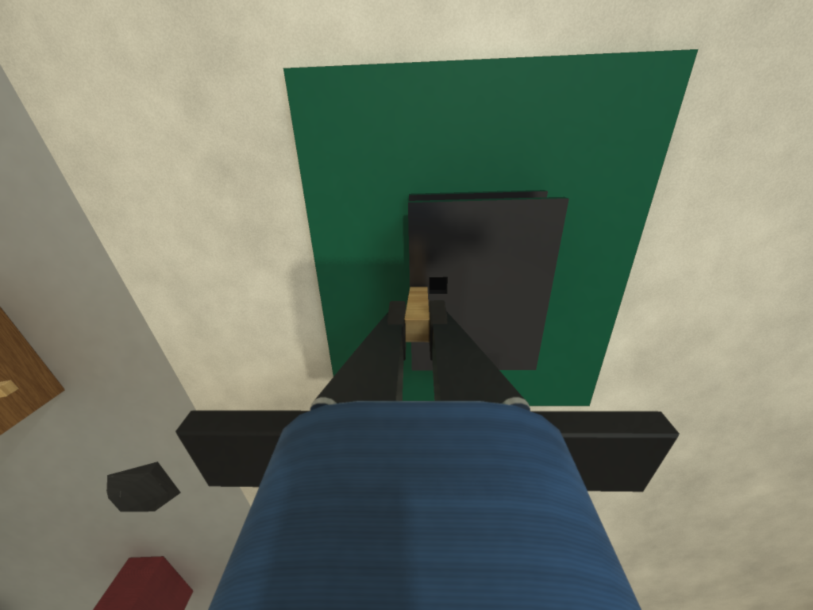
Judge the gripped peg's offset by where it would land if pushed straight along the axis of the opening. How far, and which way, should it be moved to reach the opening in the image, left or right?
9 mm right

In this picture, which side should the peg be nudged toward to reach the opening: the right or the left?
It should be nudged toward the right.

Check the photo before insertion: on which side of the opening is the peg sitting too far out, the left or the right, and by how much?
The left, 9 mm

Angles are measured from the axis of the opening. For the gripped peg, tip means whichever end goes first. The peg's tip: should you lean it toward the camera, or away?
toward

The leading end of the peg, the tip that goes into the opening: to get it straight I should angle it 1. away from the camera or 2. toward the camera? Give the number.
2

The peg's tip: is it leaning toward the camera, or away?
away

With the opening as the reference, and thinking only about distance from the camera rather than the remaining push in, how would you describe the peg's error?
Further from the camera than the target

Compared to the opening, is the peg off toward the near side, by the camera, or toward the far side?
Toward the far side, 3 mm.
